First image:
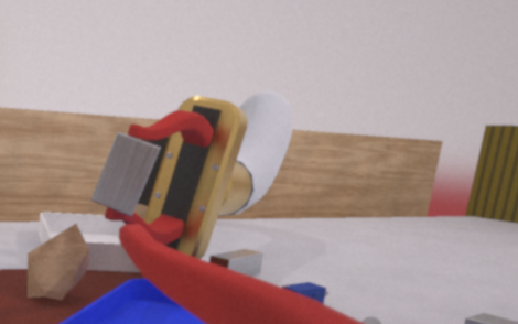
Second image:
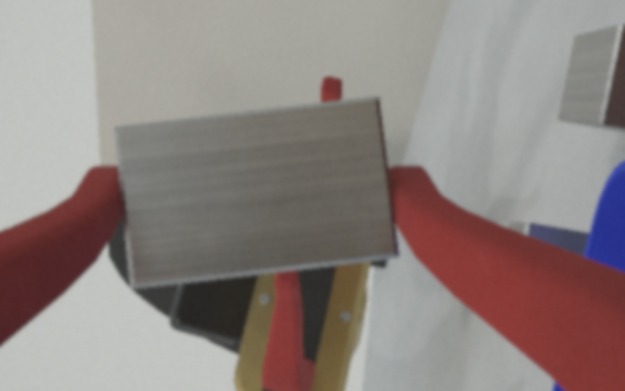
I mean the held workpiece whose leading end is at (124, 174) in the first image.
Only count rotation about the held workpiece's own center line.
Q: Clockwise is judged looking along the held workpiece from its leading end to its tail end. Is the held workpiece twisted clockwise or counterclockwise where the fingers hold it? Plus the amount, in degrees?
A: clockwise, 6 degrees
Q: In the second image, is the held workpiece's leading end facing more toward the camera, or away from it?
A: away
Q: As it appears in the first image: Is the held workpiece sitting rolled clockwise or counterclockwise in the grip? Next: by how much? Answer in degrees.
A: clockwise, 6 degrees
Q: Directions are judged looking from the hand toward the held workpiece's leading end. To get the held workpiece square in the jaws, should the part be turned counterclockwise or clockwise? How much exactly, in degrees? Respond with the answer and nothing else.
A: clockwise, 6 degrees
